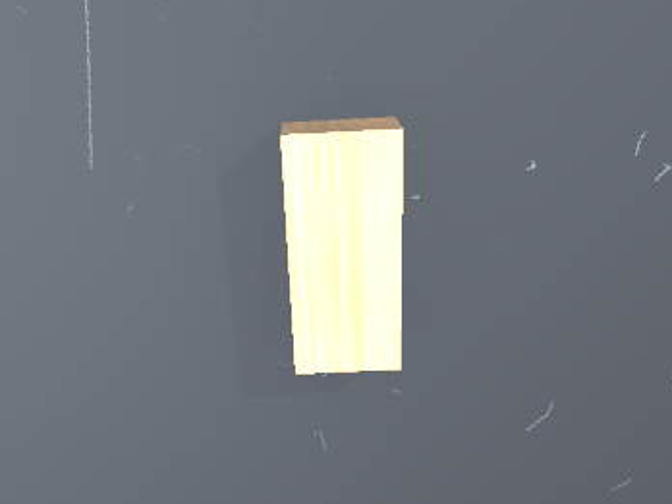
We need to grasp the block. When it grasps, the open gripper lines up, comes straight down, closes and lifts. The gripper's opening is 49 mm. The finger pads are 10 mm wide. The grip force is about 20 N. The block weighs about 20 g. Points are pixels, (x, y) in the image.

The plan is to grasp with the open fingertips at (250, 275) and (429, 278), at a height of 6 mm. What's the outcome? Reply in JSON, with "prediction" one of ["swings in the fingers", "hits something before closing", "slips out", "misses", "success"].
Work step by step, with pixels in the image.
Way in: clear.
The fingers overlap it by 13 mm from their tips.
Width at the pads: 28 mm
Once gripped, the pads press on it head-on.
Weight: about 20 g
Center of mass: (343, 249), 8 mm horizontally from the middle of where it's gripped
The pads can hold that.
Answer: {"prediction": "success"}
